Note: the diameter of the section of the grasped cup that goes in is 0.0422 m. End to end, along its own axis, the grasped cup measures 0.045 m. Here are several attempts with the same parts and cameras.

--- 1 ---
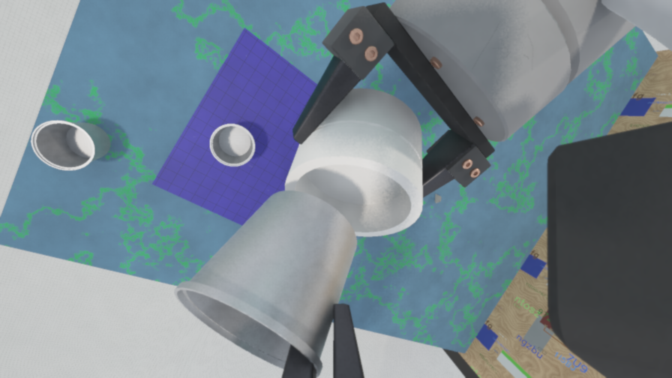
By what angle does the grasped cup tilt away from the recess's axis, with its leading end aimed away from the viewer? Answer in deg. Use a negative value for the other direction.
+8

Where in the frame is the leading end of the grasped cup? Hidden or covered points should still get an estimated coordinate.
[309, 228]

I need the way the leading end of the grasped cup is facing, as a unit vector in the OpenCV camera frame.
[0.38, -0.64, 0.67]

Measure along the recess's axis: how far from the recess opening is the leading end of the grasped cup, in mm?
17 mm

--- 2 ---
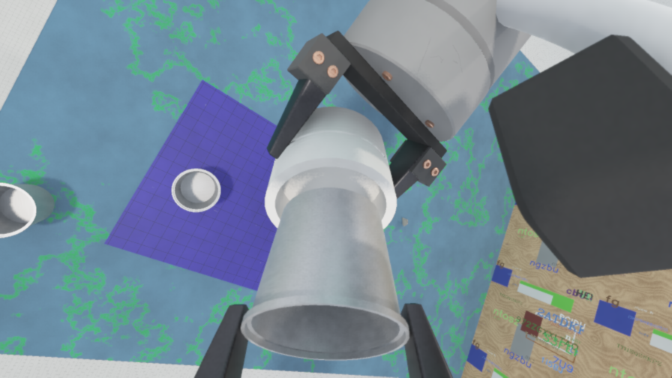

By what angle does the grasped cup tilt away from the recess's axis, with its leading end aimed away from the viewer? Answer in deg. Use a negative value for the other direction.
0

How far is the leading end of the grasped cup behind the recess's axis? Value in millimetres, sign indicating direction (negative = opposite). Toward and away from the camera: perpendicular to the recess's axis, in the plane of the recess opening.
-6

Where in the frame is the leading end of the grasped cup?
[331, 223]

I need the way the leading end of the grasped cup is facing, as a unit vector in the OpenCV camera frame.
[0.03, -0.69, 0.72]

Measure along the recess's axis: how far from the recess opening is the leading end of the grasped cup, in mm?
13 mm

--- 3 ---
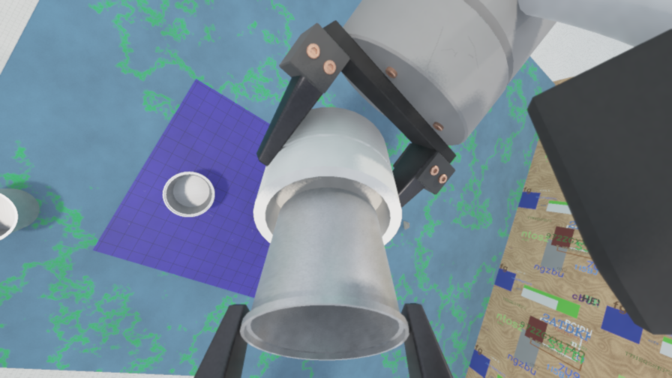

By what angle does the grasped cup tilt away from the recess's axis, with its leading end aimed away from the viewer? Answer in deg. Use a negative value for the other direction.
0

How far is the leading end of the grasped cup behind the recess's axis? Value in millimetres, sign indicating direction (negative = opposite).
0

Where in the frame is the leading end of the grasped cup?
[328, 223]

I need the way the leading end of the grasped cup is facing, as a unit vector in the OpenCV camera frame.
[0.00, -0.69, 0.72]

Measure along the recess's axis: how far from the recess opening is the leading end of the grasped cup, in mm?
0 mm

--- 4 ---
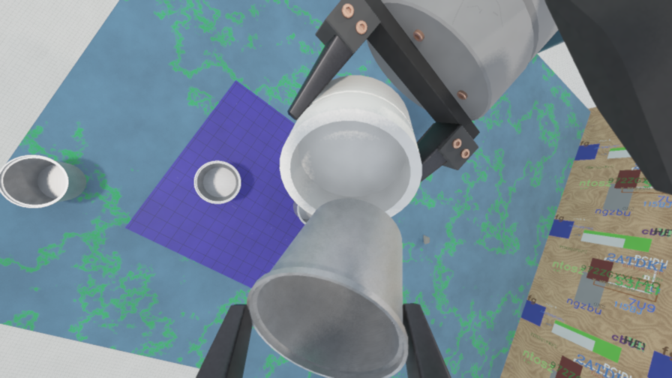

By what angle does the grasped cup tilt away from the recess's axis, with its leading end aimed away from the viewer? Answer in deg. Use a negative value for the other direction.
+8

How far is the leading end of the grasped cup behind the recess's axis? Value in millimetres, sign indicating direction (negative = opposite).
+21

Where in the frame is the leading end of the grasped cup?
[353, 239]

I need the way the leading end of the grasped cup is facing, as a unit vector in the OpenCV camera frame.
[0.27, -0.48, 0.83]

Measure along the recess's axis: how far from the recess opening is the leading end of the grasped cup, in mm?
17 mm

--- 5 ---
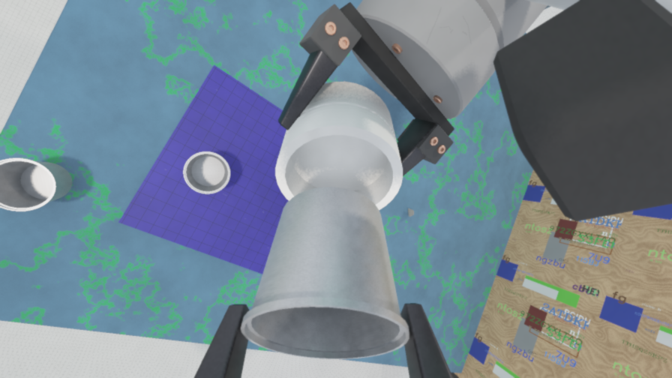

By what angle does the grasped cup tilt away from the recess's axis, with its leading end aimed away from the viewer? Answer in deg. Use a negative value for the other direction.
0

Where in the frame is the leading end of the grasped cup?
[331, 222]

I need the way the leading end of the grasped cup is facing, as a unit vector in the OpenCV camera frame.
[0.03, -0.71, 0.71]

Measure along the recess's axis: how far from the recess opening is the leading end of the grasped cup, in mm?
26 mm

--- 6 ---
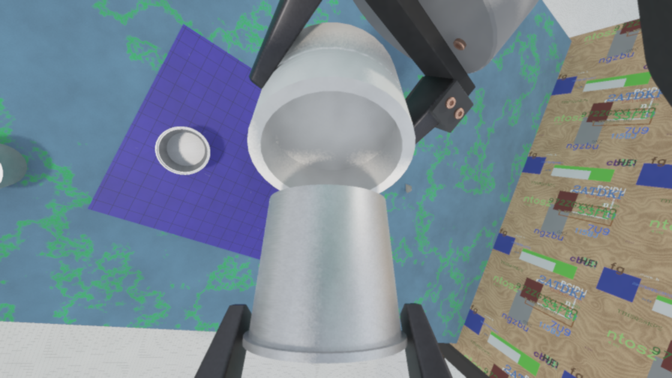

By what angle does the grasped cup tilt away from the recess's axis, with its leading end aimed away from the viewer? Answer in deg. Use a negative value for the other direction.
-22

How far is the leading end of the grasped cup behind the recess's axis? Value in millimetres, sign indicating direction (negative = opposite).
+10

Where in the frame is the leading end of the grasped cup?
[328, 203]

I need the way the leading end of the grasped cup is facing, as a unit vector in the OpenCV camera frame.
[0.01, -0.95, 0.31]

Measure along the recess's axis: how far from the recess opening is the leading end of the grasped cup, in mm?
16 mm

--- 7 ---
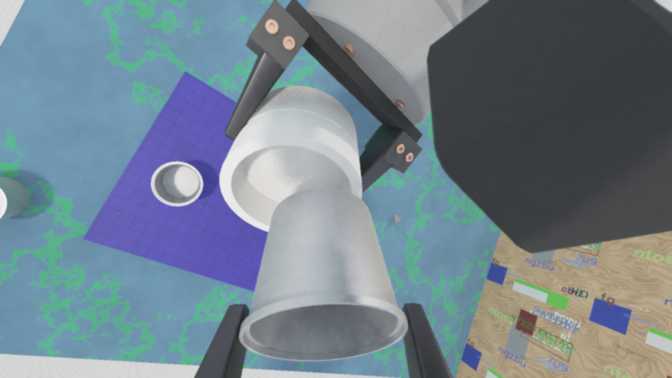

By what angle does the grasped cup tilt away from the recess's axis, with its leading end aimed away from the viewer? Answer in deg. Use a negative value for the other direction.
+1

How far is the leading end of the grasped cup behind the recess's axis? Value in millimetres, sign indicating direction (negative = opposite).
+3

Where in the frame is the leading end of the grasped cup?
[321, 223]

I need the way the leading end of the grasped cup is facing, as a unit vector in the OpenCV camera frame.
[-0.06, -0.69, 0.72]

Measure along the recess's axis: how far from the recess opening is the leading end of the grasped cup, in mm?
12 mm

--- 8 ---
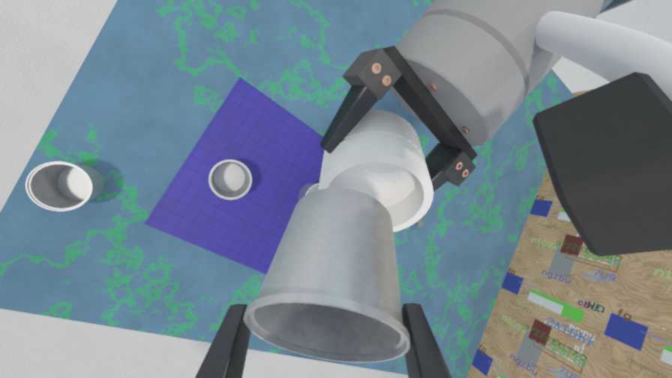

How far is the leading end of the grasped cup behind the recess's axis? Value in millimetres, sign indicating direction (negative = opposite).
-17

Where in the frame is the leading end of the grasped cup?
[342, 223]

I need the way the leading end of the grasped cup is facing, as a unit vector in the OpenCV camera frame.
[0.14, -0.69, 0.71]

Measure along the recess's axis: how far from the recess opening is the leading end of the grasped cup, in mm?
30 mm
